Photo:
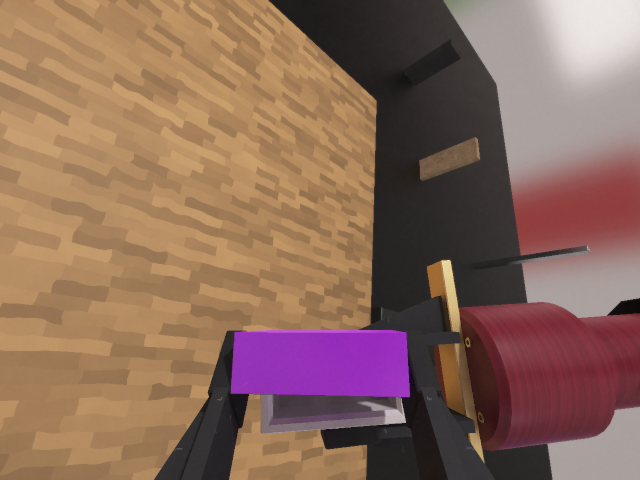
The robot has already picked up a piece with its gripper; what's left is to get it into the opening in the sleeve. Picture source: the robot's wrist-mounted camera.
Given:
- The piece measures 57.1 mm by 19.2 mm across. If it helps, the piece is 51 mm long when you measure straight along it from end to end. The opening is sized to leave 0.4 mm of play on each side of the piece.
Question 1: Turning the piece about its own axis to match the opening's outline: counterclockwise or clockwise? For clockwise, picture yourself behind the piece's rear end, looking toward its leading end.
Counterclockwise
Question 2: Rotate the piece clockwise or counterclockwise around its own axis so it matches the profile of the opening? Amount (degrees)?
4.0 degrees counterclockwise
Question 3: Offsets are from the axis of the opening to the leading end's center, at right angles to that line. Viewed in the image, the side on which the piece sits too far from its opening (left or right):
Left
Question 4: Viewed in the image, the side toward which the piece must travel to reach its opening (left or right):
Right
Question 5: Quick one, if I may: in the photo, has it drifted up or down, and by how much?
Up, 18.3 mm
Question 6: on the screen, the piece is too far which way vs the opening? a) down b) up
b
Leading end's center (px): [331, 350]
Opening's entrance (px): [333, 391]
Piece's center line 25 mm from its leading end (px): [326, 355]
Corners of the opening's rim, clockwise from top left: [271, 373], [392, 364], [398, 410], [272, 420]
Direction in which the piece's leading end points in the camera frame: [0.10, 0.25, 0.96]
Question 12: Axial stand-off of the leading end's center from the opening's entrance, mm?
Can't tell exactly when looking along the axis: roughly 0 to 13 mm. A look from the side would help.
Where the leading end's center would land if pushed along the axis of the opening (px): [331, 350]
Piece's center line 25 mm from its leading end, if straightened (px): [332, 355]
